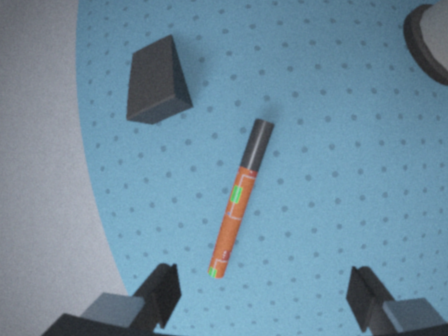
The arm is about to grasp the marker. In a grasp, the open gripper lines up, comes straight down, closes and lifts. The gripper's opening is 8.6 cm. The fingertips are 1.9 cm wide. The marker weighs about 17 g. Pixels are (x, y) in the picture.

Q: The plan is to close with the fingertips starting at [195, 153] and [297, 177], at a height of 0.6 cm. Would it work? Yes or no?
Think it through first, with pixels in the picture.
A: Way in: clear.
The fingers overlap it by 1.0 cm from their tips.
Width at the pads: 1.6 cm
Once gripped, the pads press on it head-on.
Weight: about 17 g
Center of mass: [237, 202], 3.1 cm horizontally from the middle of where it's gripped
The pads can hold that.
Answer: Yes
